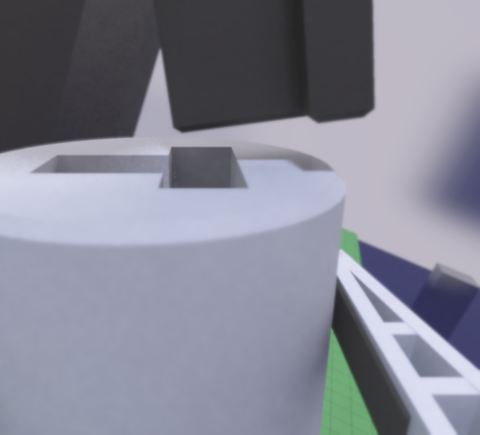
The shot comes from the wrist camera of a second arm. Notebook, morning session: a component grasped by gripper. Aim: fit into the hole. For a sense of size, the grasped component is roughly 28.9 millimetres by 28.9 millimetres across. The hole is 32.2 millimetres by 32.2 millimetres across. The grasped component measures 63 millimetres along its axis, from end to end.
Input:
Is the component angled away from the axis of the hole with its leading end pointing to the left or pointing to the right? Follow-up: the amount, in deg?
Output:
Right, 8°
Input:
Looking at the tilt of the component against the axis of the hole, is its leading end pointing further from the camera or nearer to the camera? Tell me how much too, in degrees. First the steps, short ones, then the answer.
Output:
If it were straight, the component would be seen about 84° from end-on
It's seen about 83° from end-on
Its tail end leans 84 - 83 = 1° nearer to the camera, so its leading end points further from the camera
=> Further, 1°
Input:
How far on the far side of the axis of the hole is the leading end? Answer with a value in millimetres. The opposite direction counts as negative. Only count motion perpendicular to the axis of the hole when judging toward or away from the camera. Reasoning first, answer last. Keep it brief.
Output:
Leading end at [261, 118], hole at [141, 163]
Gap along the axis ≈ 6.8 mm
Pushed straight in, it lands at [259, 158]
Its miss has a component of 5.5 px further from the camera
Scale that way ≈ 1.17 px/mm
Offset = 5.5 / 1.17 = 4.7 mm
=> 4.7
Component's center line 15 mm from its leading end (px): [252, 24]
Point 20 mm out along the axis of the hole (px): [136, 33]
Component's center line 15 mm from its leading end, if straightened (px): [265, 23]
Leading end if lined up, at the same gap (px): [139, 122]
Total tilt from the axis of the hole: 8°
